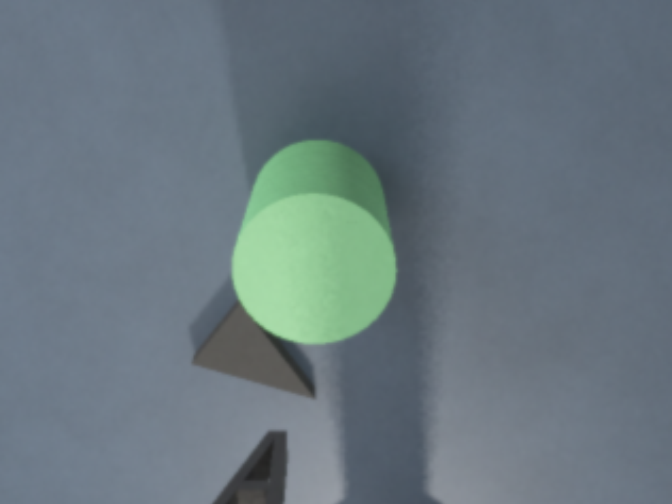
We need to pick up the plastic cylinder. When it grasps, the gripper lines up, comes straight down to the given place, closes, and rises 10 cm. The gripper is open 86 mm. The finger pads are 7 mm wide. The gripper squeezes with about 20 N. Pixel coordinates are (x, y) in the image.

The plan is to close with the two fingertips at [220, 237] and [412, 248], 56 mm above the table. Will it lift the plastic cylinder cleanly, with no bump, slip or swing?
Yes.
